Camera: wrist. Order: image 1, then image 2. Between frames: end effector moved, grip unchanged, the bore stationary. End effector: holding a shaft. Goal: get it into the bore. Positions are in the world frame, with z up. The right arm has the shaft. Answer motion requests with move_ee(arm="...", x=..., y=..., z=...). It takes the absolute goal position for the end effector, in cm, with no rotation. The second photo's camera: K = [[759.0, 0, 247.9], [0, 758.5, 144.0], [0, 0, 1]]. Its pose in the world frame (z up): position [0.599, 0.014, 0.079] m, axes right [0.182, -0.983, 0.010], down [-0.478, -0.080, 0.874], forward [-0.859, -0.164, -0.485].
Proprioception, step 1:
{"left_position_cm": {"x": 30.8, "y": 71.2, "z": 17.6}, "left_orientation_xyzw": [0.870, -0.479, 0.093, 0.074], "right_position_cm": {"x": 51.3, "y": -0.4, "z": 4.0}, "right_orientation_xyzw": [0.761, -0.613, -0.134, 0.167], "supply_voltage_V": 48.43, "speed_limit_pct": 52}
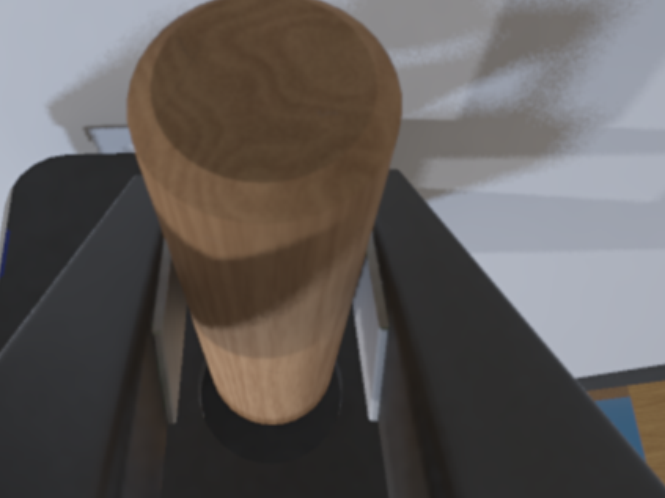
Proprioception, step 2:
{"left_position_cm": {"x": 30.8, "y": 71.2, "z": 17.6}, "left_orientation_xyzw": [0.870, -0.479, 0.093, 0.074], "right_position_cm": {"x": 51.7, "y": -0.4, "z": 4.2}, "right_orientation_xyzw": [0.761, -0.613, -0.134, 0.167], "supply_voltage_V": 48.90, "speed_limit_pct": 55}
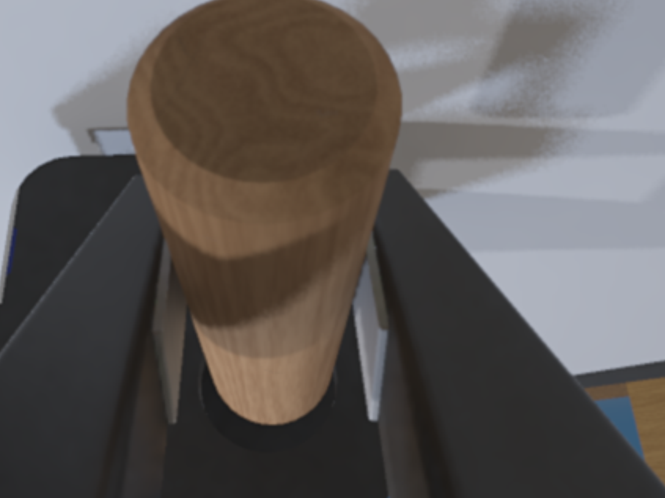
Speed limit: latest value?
55%

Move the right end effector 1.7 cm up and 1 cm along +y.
move_ee(arm="right", x=51.7, y=0.6, z=5.9)

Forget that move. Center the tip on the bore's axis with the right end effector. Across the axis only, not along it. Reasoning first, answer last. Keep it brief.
Now at {"x": 51.7, "y": -0.4, "z": 4.2}
Move by {"x": 0.0, "y": 0.1, "z": 0.1}
x: 51.7 + 0.0 = 51.7
y: -0.4 + 0.1 = -0.3
z: 4.2 + 0.1 = 4.3
Answer: move_ee(arm="right", x=51.7, y=-0.3, z=4.3)
